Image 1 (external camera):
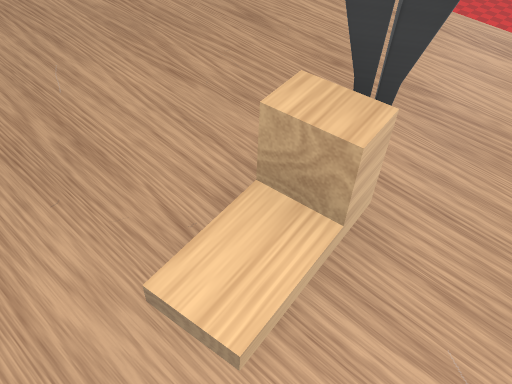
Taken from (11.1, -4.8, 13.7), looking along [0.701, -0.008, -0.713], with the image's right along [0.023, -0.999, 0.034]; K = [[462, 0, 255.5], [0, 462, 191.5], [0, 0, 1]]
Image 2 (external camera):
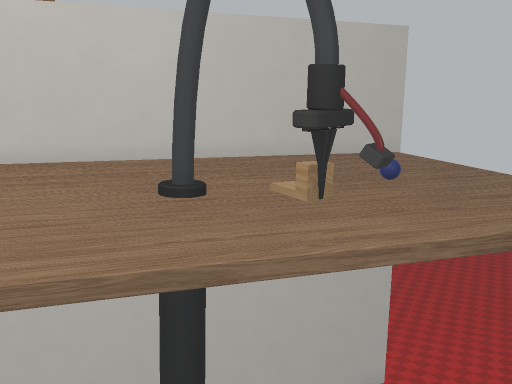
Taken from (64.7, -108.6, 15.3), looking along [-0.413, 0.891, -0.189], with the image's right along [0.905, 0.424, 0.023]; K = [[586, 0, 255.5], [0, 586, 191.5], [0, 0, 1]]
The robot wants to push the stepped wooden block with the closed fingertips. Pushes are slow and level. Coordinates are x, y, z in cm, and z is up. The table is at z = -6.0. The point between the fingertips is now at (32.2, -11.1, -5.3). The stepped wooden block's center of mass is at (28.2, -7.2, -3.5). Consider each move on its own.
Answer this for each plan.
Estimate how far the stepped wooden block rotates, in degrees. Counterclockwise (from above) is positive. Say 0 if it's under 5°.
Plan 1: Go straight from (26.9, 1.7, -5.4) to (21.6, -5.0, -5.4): 34
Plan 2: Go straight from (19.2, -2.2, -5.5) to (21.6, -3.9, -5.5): 0
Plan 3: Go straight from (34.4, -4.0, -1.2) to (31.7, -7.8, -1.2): -14
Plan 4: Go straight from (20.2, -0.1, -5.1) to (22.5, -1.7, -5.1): 0
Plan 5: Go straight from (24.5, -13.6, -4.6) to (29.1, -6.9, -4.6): 19
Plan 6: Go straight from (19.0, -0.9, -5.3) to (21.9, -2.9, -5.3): 0
